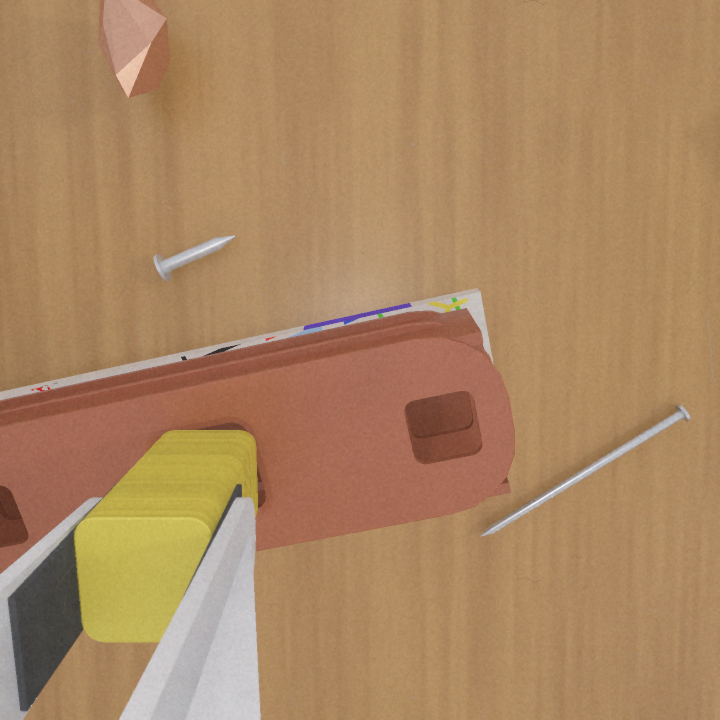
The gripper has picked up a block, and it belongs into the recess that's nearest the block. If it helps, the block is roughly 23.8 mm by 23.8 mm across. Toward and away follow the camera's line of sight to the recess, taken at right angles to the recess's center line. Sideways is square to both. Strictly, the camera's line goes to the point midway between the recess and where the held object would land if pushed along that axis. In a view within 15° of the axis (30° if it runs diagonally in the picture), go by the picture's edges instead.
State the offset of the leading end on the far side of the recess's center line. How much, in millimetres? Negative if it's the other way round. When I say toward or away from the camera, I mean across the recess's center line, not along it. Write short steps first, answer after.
Leading end at (209, 475), recess at (209, 475)
Gap along the axis ≈ 2.7 mm
Pushed straight in, it lands at (212, 471)
Its miss has a component of 4.6 px nearer to the camera
Scale that way ≈ 3.57 px/mm
Offset = 4.6 / 3.57 = 1.3 mm
Answer: -1.3
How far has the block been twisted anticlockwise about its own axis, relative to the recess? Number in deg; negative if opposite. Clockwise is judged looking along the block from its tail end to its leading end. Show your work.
Across its leading end, its midline runs from (161, 475) to (257, 475)
Matched to the recess, that would run from (163, 485) to (255, 465)
So it's rolled about 13° clockwise
Answer: -13
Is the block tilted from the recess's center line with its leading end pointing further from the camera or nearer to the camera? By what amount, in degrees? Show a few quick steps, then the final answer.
If it were straight, the block would be seen about 29° from end-on
It's seen about 24° from end-on
Its tail end leans 29 - 24 = 5° nearer to the camera, so its leading end points further from the camera
Answer: Further, 5°
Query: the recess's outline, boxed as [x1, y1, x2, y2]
[148, 420, 268, 526]
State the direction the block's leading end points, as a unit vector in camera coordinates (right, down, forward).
[0.00, -0.20, 0.98]
